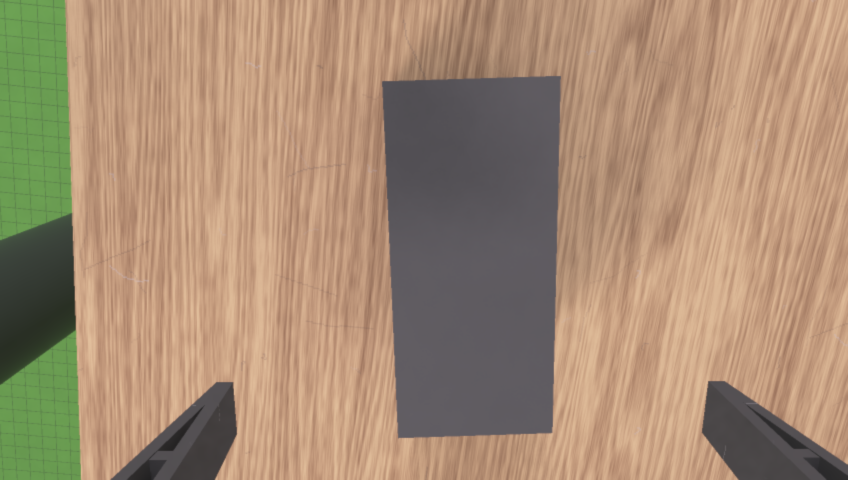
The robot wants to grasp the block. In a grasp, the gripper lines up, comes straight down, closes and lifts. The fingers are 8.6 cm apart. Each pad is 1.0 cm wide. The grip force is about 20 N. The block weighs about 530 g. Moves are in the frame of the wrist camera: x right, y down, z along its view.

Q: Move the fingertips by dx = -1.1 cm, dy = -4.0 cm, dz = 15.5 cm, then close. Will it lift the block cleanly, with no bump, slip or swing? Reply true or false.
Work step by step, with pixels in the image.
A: Open fingertips: (318, 217) and (518, 218)
Their height above the table: 2.4 cm
Way in: a finger hits the block at (544, 267).
Answer: false

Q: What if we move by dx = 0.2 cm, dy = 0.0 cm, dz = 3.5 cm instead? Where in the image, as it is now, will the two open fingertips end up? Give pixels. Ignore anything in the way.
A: (288, 369) and (649, 368)

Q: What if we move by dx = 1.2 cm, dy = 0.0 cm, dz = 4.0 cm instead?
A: (332, 364) and (679, 363)
